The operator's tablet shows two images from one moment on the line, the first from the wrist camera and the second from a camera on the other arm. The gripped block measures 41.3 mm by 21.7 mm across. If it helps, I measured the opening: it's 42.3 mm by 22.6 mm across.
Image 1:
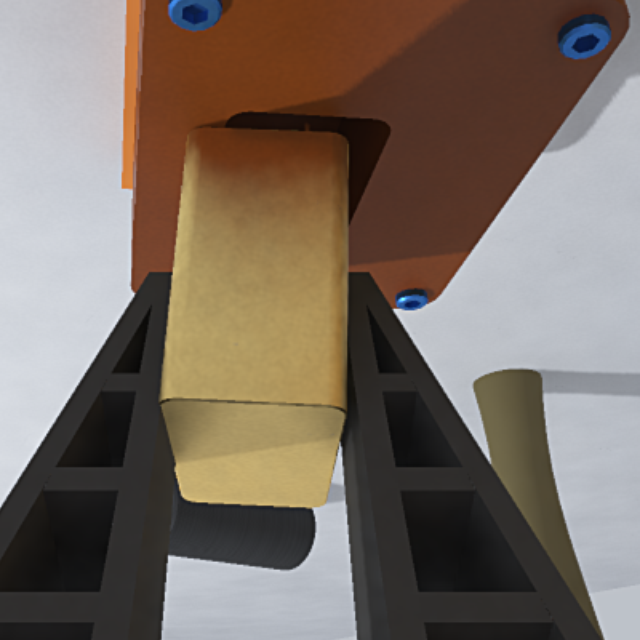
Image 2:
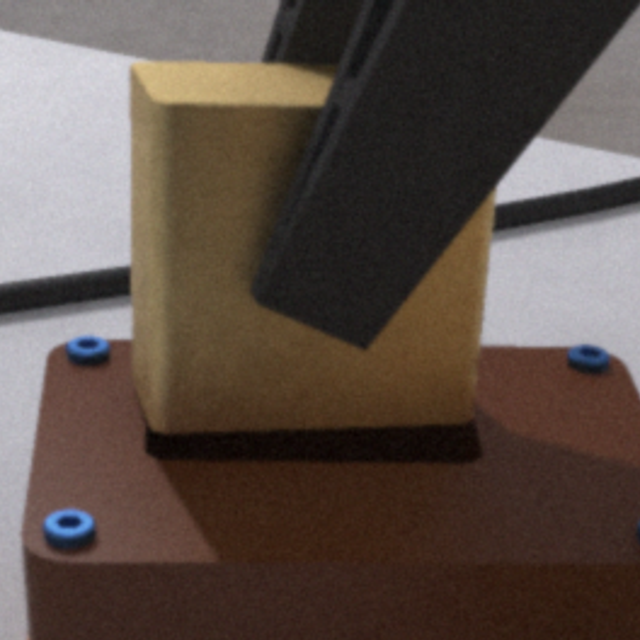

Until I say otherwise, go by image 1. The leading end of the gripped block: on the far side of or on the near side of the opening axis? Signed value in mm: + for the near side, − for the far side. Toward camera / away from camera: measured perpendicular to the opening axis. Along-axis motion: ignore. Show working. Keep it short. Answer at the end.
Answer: Image 1: leading end at (266, 216), opening at (285, 203)
Image 2: leading end at (300, 397), opening at (311, 419)
Let g be the gap along the axis, d the offset away from image 1's camera, and s the offset to the right in image 1
s ≈ -3.0 mm
In image 1 it looks 1.8 mm out along the axis: 0.84 g + 0.54 d + 0.01 s = 1.8
In image 2 it looks -1.5 mm across the axis (right is positive): -0.96 d + 0.27 s = -1.5
Solving: g = 1.7 mm, d = 0.7 mm
So: -0.7

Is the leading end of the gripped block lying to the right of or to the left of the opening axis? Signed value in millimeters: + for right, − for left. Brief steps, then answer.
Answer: Leading end at (266, 216), opening at (285, 203)
Gap along the axis ≈ 1.6 mm
Pushed straight in, it lands at (266, 206)
Its miss has a component of 19.5 px left
Scale that way ≈ 6.57 px/mm
Offset = 19.5 / 6.57 = 3.0 mm
So: -3.0

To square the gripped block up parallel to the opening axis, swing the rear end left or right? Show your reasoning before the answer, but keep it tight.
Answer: Leading end at (266, 216)
30 mm back along its center line: (256, 399)
If it were straight, that would be at (277, 401)
The difference has a component of 20.1 px left
At about 7.29 px/mm, that's 20.1 / 7.29 = 2.8 mm
Its rear end leans asin(2.8 / 30) = 5° that way, so its leading end points right
So: Right

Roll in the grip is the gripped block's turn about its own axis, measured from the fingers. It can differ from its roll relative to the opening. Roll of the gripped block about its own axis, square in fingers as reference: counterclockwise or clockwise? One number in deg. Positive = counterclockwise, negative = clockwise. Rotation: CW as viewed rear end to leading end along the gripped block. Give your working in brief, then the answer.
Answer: Across its leading end, its midline runs from (195, 213) to (338, 219)
Square in the fingers, that would run from (195, 213) to (338, 219)
So it's rolled about 0°
So: 0

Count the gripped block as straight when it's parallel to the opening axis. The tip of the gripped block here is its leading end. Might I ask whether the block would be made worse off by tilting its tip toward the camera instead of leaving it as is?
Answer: No

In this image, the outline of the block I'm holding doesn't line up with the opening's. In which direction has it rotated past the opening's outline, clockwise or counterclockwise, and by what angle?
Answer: Counterclockwise, 9°.

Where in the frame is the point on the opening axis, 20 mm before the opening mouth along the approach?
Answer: (293, 321)

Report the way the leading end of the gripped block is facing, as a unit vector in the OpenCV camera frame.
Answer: [0.05, -0.89, 0.46]

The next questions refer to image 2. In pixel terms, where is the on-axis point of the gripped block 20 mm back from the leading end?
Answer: (307, 243)

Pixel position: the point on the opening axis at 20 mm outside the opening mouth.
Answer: (317, 271)

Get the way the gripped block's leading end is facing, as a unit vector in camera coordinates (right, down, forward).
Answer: [-0.07, 0.85, 0.52]

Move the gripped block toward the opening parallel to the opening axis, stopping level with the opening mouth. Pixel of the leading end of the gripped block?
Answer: (300, 408)
